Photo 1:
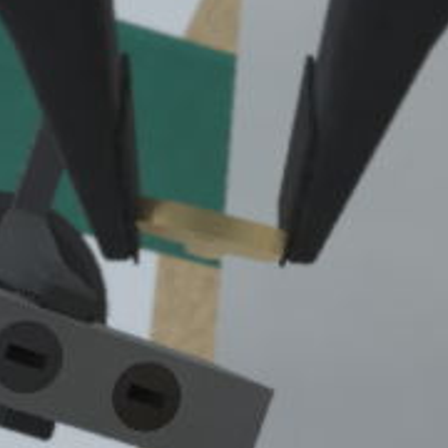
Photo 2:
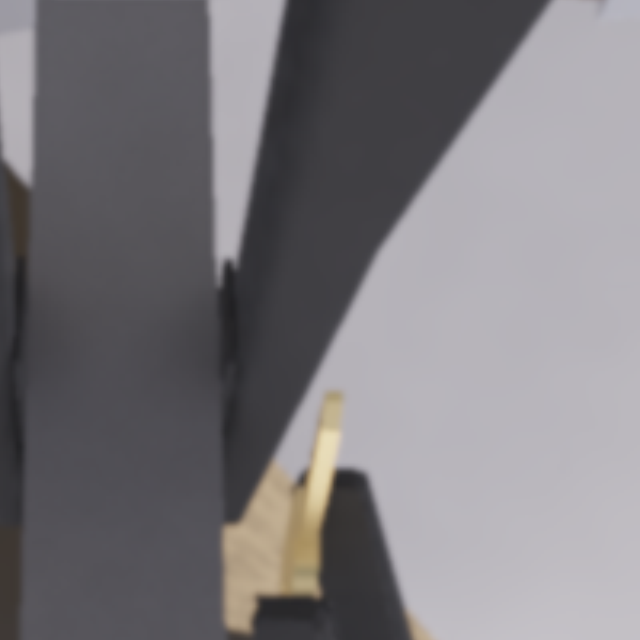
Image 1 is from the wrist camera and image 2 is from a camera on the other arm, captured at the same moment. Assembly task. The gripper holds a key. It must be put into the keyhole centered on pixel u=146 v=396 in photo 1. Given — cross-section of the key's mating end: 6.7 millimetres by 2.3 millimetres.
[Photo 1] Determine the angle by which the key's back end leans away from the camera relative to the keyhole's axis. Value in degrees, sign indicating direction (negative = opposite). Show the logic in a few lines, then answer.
Tip at [206, 251]
30 mm back along its center line: [209, 236]
If it were straight, that would be at [263, 256]
The difference has a component of 55.2 px toward the camera
At about 6.4 px/mm, that's 55.2 / 6.4 = 8.6 mm
Its back end leans asin(8.6 / 30) = 17° that way, so its tip points away from the camera
=> -17

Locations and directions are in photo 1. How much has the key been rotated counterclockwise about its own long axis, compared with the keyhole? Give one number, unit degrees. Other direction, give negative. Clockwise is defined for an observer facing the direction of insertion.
6

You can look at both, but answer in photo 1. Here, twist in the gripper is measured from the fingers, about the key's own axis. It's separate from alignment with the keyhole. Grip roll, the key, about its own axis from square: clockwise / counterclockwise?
Clockwise
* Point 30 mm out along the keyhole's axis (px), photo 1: [192, 428]
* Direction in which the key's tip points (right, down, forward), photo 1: [0.01, -0.02, 1.00]
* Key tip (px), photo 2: [334, 396]
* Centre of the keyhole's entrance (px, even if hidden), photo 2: [117, 399]
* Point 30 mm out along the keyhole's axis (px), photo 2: [113, 494]
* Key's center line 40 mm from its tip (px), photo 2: [295, 583]
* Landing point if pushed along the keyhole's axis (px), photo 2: [335, 392]
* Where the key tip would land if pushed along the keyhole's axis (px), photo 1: [204, 251]

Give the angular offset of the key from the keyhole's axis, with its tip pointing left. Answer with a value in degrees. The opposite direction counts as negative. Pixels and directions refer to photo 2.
4
